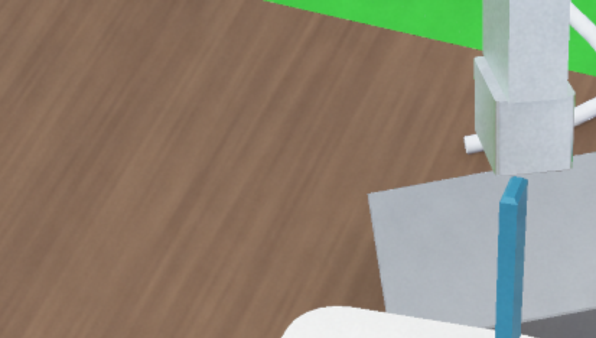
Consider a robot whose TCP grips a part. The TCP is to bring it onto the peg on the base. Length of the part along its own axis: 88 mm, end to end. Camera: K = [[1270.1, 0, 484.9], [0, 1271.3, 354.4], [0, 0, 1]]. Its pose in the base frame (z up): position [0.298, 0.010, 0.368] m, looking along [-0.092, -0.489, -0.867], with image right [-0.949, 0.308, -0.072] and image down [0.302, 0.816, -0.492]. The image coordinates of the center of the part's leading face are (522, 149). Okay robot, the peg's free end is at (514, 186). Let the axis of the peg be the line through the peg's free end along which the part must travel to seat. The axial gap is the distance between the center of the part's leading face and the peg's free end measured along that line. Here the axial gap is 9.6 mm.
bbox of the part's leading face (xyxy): [473, 122, 573, 177]
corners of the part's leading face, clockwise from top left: (473, 129), (546, 122), (573, 170), (495, 177)
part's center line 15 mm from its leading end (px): (523, 75)
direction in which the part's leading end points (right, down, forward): [0.00, 0.82, 0.58]
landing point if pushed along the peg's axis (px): (520, 192)
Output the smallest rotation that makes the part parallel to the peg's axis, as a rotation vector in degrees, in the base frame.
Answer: [-3, 0, -1]
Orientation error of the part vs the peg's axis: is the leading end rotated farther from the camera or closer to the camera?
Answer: closer
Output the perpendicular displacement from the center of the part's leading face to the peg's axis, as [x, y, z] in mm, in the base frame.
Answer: [0.6, -2.1, -0.6]
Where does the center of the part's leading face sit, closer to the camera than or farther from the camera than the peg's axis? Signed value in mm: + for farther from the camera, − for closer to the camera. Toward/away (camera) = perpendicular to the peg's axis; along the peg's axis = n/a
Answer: -1.9
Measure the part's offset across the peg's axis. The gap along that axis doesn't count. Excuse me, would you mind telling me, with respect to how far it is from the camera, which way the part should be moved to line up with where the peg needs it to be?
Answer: Farther from the camera
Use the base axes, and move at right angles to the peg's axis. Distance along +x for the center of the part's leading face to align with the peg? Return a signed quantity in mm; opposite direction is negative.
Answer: 0.6
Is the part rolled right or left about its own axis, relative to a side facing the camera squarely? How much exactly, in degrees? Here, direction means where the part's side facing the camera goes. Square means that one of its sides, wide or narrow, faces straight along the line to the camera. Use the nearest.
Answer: 13 deg right
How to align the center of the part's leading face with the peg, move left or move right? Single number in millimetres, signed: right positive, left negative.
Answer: -1.3
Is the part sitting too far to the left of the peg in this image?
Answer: No
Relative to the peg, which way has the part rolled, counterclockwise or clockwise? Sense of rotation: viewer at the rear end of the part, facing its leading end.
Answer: counterclockwise
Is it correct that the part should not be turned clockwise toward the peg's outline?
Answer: No
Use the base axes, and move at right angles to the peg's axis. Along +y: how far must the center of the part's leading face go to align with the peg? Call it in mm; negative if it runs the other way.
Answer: -2.1
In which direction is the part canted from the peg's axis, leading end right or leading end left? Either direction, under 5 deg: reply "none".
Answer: none
